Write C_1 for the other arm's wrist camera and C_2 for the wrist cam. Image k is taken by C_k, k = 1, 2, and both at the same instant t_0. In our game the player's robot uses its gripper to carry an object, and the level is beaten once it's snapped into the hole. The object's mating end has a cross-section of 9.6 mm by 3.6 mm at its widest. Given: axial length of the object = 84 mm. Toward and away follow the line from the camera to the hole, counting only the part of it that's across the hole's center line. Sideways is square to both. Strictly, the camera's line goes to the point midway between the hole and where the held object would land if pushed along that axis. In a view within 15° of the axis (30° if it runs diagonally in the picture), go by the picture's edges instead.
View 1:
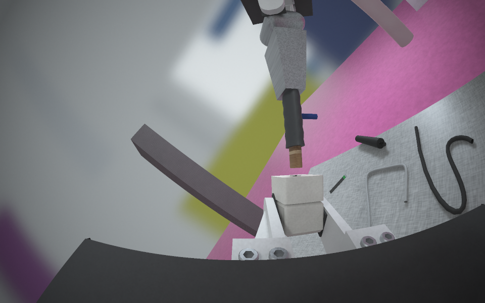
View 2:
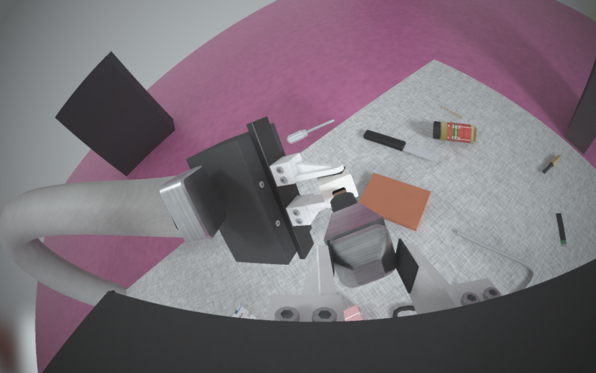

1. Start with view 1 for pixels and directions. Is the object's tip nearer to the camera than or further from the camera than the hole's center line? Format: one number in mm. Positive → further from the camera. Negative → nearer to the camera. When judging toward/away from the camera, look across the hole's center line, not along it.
0
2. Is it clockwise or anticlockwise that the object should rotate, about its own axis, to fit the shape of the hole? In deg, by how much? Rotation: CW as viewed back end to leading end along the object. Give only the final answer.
0 degrees
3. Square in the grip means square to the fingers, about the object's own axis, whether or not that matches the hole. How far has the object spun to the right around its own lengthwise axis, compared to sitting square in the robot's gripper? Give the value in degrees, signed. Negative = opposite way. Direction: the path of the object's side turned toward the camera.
+24
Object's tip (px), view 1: (296, 167)
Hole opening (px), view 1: (295, 175)
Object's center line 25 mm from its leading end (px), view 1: (292, 112)
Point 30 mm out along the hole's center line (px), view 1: (290, 109)
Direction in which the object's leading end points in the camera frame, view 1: [0.04, 1.00, -0.09]
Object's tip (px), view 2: (340, 193)
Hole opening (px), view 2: (339, 191)
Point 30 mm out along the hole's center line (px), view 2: (345, 209)
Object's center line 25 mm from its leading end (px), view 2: (345, 208)
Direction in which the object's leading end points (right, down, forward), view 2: [0.03, -0.31, 0.95]
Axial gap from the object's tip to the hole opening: 3 mm
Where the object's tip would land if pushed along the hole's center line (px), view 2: (339, 192)
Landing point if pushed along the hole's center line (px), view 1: (296, 175)
